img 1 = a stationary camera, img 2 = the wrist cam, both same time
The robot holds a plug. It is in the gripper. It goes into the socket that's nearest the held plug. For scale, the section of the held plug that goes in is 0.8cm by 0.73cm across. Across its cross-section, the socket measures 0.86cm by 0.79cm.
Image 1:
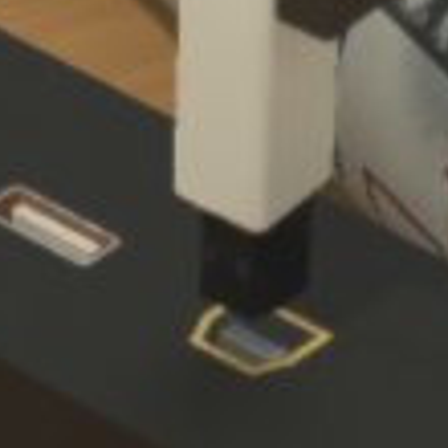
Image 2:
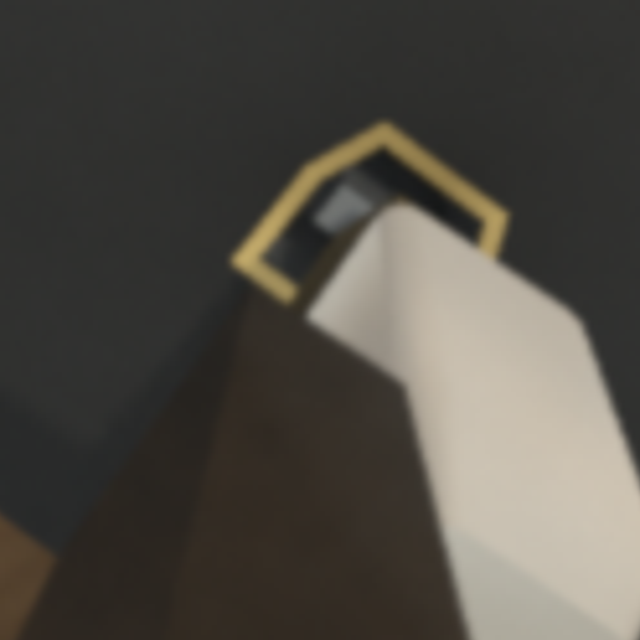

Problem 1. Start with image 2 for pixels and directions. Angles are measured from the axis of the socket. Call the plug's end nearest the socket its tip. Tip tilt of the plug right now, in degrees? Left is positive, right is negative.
+1.8°

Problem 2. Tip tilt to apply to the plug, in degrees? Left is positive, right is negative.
-1.8°

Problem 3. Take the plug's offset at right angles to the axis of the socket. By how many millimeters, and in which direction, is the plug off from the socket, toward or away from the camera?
0.8 mm away from the camera

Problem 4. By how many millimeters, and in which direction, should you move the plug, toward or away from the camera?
0.8 mm toward the camera

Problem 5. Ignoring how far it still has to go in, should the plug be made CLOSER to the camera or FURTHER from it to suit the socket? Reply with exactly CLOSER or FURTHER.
CLOSER

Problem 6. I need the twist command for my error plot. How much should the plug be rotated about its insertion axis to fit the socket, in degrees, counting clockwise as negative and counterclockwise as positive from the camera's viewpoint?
-2.9°

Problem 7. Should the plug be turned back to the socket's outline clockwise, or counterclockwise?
clockwise

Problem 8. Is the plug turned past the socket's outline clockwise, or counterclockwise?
counterclockwise

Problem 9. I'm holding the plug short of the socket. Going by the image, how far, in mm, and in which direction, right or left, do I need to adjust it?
0.8 mm, left

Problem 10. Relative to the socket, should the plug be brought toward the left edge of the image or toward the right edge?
It should be brought toward the left edge.

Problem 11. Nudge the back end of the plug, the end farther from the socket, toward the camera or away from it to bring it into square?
Away from it

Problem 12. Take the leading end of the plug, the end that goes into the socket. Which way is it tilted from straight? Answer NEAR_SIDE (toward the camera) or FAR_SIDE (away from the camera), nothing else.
FAR_SIDE

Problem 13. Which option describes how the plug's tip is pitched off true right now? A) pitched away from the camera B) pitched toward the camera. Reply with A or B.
A
